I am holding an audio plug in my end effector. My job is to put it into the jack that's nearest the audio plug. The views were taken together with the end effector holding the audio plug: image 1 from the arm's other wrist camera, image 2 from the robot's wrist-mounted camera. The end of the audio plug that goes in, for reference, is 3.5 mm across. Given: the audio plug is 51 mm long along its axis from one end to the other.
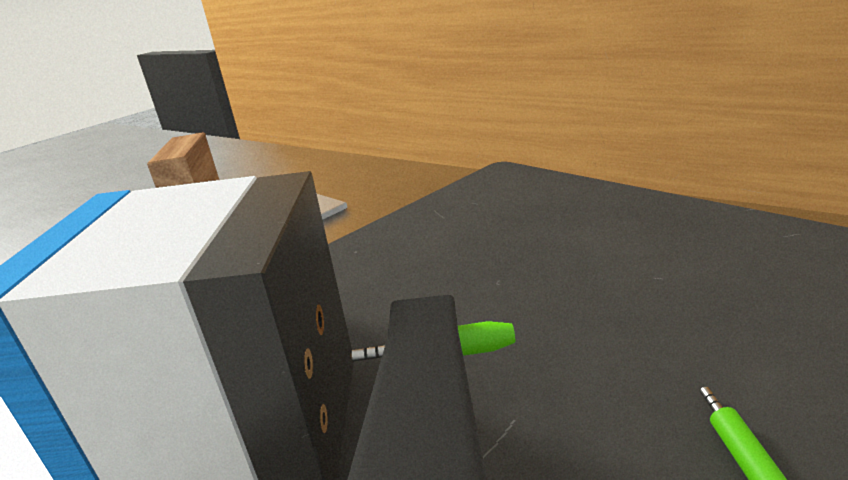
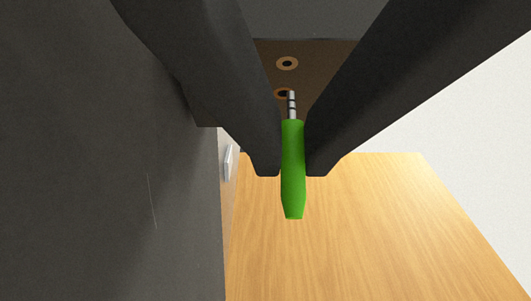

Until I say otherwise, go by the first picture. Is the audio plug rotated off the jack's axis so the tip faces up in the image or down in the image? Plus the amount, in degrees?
down, 2.0 degrees
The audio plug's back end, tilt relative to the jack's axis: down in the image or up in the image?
up
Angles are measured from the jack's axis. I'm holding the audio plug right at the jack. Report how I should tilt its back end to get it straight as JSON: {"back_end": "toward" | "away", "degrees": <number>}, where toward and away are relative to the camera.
{"back_end": "toward", "degrees": 2.9}
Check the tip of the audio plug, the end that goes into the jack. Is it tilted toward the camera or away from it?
Toward the camera
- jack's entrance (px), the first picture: (308,363)
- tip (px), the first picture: (351,356)
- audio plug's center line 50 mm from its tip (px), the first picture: (510,333)
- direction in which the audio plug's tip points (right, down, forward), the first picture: [-0.99, 0.14, -0.01]
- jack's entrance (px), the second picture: (287,63)
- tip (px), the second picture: (290,91)
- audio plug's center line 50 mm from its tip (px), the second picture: (293,216)
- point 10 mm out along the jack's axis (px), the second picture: (287,83)
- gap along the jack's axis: 14 mm
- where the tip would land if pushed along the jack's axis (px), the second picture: (289,63)
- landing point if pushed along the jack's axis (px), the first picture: (307,360)
